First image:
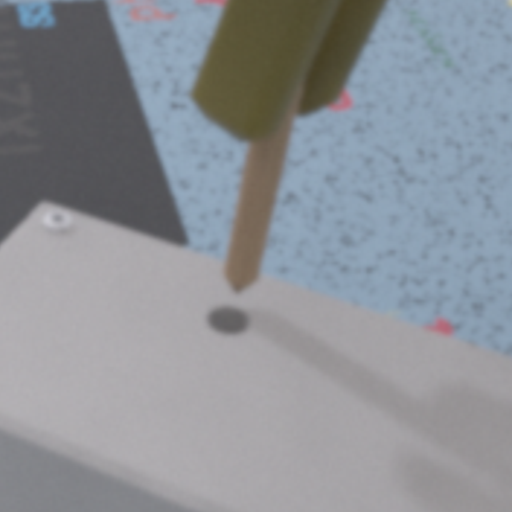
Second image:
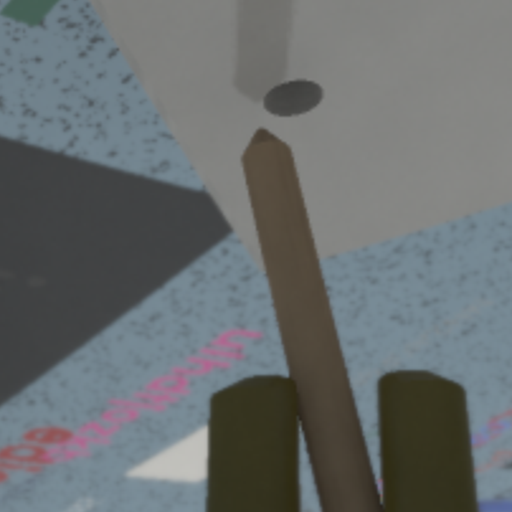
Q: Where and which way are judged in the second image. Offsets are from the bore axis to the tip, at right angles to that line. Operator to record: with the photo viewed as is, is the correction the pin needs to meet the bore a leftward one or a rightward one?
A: Rightward
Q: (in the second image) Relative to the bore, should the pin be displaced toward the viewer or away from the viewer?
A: Toward the viewer
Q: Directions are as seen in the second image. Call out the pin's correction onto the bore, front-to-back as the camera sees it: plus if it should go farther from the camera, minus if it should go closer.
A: -1 mm
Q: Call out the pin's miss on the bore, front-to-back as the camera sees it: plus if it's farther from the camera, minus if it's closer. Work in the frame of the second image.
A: +1 mm
